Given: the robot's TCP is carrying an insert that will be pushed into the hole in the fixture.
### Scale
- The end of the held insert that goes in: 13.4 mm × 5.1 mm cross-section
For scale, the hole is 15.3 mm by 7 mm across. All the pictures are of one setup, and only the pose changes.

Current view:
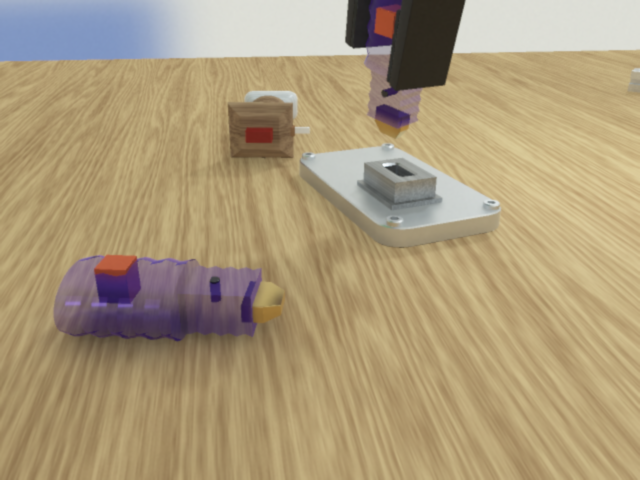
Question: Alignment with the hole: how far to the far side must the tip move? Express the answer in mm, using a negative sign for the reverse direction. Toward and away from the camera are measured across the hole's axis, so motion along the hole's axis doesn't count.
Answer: -7
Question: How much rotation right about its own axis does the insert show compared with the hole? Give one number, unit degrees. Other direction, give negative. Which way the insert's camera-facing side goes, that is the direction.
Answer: 21
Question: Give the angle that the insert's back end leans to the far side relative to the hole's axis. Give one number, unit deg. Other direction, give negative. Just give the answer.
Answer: -9

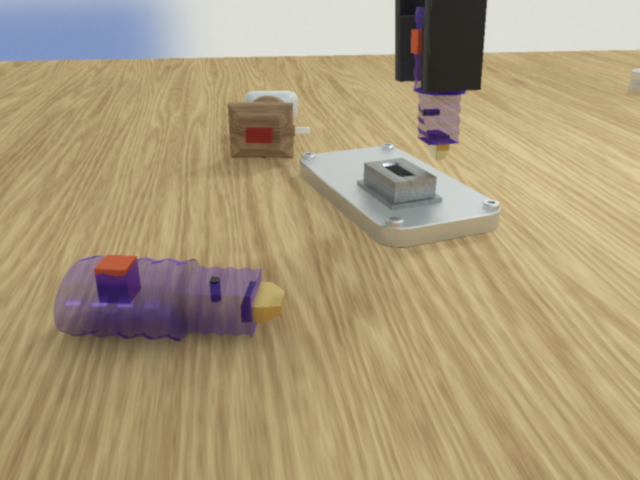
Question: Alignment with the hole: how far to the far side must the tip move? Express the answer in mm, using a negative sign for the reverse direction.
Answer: -8
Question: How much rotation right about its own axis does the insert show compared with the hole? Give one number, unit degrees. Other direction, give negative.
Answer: -14
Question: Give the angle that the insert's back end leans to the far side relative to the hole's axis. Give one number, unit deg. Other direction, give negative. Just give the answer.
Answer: 4

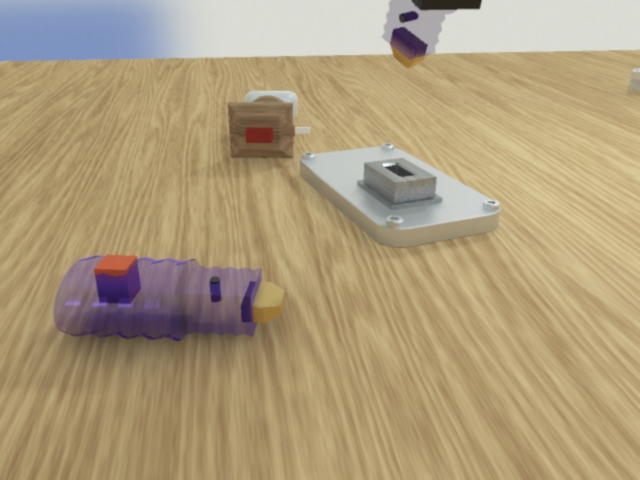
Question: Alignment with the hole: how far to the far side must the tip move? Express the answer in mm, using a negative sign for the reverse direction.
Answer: 2
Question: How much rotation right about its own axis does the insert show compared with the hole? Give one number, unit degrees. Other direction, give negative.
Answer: 14
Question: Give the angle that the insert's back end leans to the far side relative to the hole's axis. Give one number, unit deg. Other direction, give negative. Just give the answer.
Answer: -21

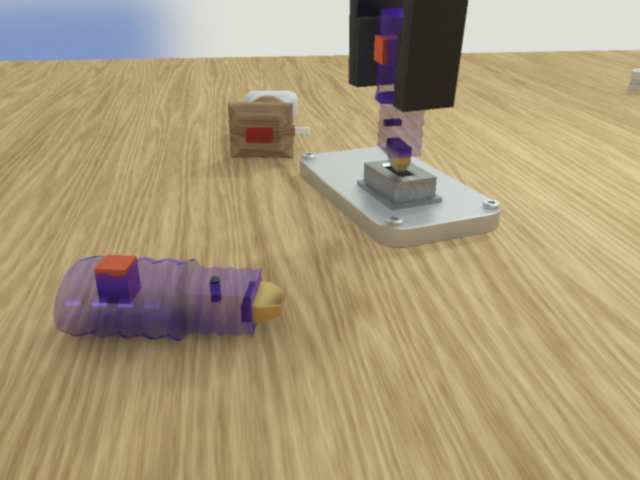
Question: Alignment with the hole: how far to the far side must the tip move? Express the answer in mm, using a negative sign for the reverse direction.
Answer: 4
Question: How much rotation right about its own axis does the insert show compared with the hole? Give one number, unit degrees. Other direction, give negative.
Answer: -8
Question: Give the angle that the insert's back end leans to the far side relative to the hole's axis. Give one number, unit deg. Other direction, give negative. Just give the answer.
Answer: -2
